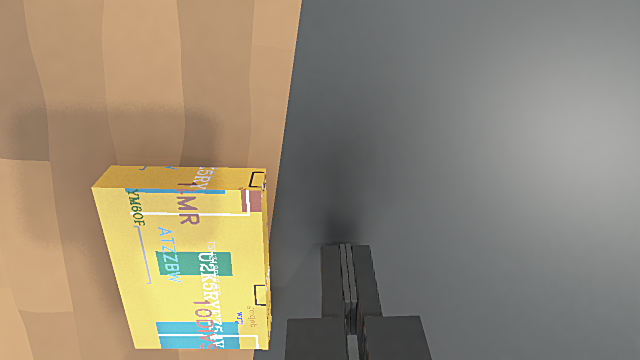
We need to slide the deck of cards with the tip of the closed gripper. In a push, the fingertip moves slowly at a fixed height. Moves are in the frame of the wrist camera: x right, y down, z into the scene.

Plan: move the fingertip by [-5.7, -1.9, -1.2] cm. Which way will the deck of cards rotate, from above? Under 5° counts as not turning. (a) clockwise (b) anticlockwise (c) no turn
b

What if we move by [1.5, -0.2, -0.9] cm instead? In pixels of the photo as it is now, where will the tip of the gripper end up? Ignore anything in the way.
[383, 260]

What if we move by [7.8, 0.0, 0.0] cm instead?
[529, 259]
